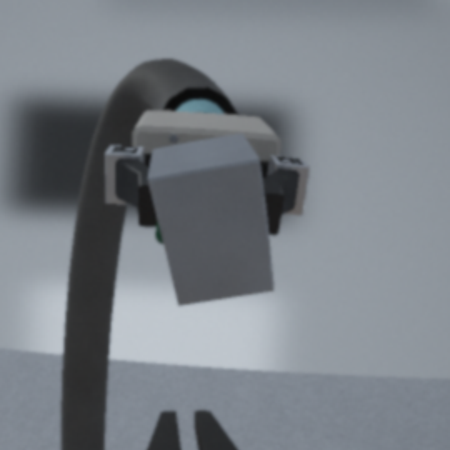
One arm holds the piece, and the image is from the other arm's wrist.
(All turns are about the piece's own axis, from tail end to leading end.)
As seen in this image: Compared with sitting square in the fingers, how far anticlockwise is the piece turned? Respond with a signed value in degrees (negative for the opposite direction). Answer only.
14
